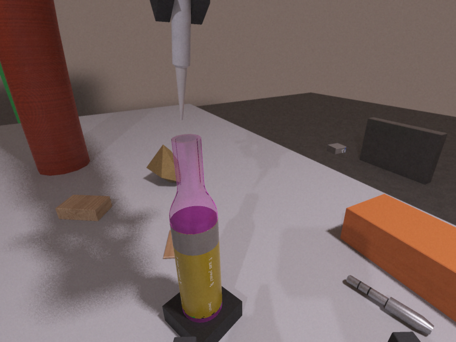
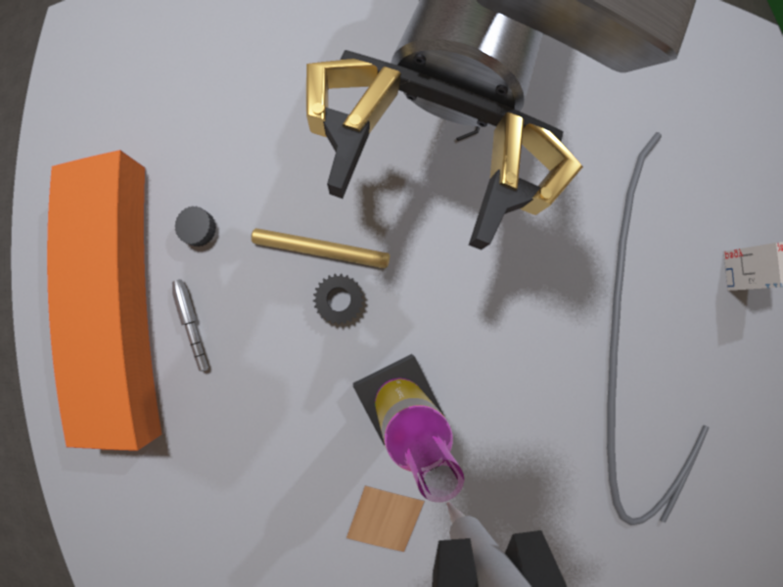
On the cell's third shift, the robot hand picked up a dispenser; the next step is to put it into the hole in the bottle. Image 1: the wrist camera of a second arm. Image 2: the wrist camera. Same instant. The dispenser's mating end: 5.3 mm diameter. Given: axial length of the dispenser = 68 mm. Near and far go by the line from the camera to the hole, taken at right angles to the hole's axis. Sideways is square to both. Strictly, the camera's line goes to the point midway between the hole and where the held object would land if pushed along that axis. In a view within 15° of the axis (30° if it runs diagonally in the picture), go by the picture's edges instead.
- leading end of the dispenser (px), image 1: (181, 119)
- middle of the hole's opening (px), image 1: (186, 138)
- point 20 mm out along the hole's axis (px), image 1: (182, 96)
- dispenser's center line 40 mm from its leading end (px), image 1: (181, 27)
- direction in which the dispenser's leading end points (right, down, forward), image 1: [-0.09, 0.83, 0.55]
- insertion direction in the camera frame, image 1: [0.02, 0.90, 0.43]
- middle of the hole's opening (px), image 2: (441, 481)
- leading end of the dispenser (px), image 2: (448, 503)
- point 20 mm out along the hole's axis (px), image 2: (455, 509)
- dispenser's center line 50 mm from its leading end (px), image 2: (491, 570)
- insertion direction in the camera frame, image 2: [-0.09, 0.04, 1.00]
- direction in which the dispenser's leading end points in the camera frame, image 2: [-0.03, 0.21, 0.98]
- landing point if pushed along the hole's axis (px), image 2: (442, 492)
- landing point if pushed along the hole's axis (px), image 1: (183, 136)
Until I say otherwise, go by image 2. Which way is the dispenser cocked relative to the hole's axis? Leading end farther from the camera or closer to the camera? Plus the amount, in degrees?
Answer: farther, 11°
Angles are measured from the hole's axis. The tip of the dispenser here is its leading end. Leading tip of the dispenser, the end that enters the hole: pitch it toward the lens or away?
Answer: Toward the lens
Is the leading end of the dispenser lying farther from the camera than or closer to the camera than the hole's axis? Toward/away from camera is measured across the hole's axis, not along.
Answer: farther
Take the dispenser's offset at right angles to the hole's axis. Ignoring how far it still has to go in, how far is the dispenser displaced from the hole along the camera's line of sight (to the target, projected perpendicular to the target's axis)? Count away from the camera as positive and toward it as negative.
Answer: +4 mm
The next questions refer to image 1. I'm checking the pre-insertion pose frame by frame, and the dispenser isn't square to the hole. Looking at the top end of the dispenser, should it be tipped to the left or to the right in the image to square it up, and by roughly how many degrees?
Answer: To the left, about 5°
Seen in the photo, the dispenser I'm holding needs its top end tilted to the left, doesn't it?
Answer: Yes
